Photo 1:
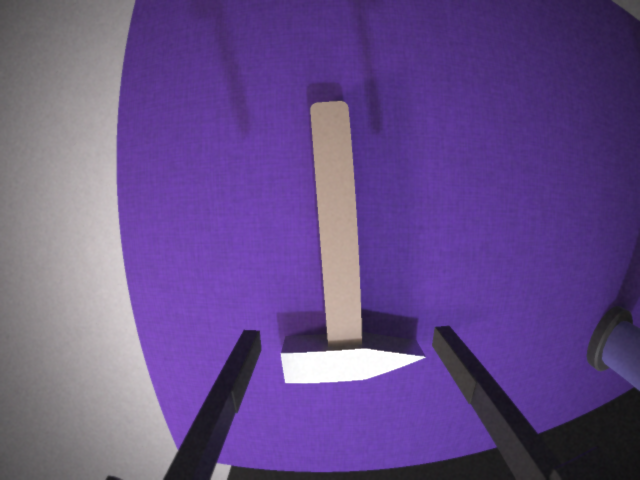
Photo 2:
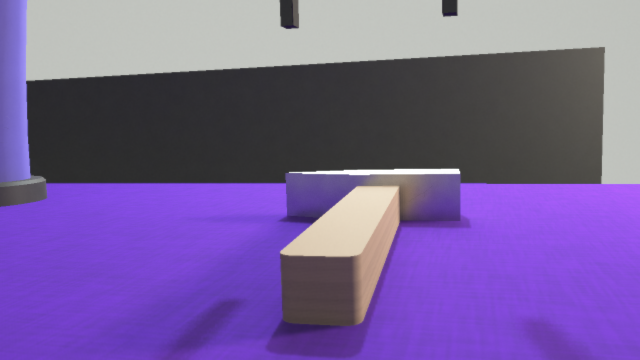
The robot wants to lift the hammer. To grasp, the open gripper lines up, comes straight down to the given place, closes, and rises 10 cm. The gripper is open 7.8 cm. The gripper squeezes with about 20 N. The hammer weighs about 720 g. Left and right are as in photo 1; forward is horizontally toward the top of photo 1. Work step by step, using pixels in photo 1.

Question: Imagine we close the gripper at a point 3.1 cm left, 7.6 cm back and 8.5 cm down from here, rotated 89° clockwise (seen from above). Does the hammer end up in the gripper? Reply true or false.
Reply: Open fingertips: (295, 329) and (301, 406)
Their height above the table: 3.2 cm
Way in: clear.
Between the pads: nothing. They close 0.2 cm short of it.
Answer: false
